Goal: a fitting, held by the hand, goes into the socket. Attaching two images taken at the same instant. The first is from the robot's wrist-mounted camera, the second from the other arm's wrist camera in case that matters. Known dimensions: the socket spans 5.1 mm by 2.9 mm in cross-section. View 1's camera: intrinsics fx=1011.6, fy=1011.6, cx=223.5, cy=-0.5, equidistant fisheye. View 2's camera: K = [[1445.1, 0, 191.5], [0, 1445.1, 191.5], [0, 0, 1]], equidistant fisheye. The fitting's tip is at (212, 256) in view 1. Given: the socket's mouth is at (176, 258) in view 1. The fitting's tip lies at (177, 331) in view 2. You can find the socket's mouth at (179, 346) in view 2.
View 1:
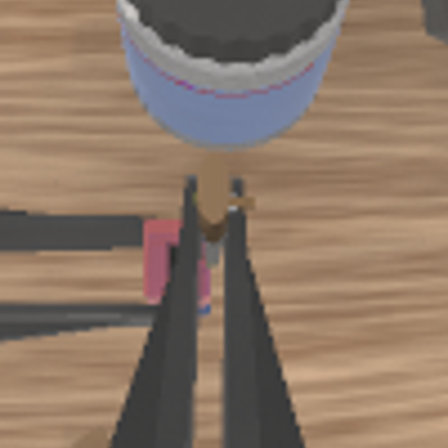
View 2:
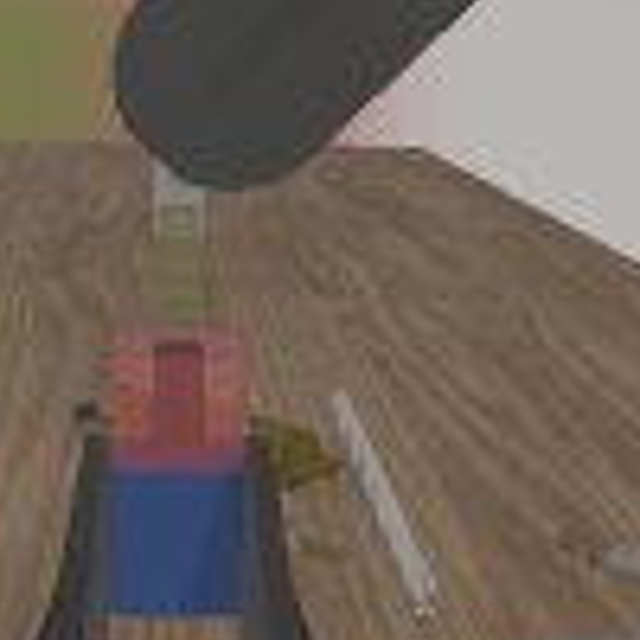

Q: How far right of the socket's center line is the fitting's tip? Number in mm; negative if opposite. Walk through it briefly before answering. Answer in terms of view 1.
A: Tip at (212, 256), socket at (176, 258)
Gap along the axis ≈ 0.2 mm
Pushed straight in, it lands at (212, 257)
Its miss has a component of 35.3 px right
Scale that way ≈ 6.27 px/mm
Offset = 35.3 / 6.27 = 5.6 mm
Final answer: +5.6
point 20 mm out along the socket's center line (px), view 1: (172, 235)
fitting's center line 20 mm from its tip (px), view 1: (212, 234)
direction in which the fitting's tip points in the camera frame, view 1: [-0.01, 0.40, 0.91]
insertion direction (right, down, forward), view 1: [-0.02, 0.40, 0.91]
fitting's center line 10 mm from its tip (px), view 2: (179, 234)
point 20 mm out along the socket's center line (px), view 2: (182, 143)
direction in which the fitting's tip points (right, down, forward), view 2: [-0.02, 0.99, 0.14]
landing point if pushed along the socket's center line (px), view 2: (177, 332)
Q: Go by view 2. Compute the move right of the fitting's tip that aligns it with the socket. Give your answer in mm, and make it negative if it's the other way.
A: +0.2
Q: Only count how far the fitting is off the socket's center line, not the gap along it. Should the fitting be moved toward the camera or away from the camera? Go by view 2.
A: toward the camera
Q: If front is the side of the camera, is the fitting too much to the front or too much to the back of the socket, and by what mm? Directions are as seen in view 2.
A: Too much to the back, 5.6 mm.
